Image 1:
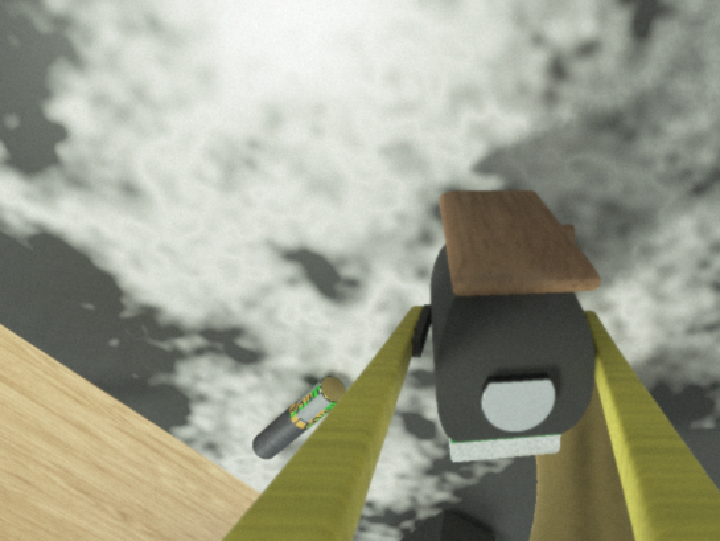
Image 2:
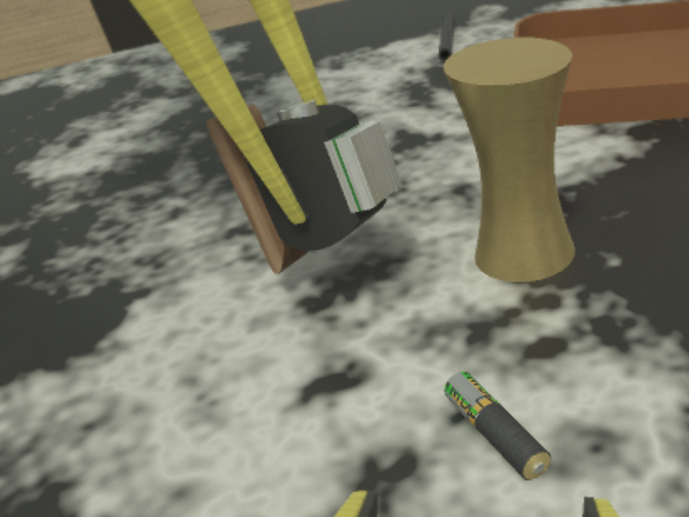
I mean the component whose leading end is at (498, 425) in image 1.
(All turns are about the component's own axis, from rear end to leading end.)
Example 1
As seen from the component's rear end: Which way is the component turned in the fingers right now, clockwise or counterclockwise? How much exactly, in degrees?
counterclockwise, 9 degrees

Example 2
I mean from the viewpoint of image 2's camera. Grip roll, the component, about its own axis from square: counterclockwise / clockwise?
clockwise

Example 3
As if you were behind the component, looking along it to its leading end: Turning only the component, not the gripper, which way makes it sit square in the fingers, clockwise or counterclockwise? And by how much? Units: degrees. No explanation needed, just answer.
clockwise, 9 degrees

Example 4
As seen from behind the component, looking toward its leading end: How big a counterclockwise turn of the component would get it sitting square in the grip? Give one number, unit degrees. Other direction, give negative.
-9
